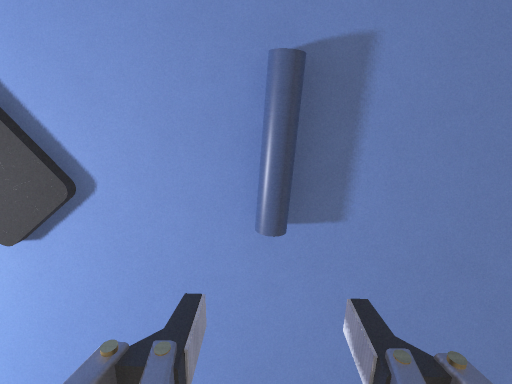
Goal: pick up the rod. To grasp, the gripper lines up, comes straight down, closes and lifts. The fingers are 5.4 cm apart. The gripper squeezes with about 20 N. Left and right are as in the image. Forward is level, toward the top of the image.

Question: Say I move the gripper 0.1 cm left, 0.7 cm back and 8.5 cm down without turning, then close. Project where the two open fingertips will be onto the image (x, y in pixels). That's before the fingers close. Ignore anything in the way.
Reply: (229, 233) and (306, 236)

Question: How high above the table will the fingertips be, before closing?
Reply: 2.0 cm

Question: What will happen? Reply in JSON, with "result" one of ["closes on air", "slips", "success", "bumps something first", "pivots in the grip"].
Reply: {"result": "slips"}
